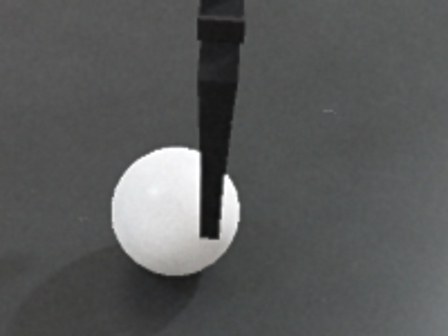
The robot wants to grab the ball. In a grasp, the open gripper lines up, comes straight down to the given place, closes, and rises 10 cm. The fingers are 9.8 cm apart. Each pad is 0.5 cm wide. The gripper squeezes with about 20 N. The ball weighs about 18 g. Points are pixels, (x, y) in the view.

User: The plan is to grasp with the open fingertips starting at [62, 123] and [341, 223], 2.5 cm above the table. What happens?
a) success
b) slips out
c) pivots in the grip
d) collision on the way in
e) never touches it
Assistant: b
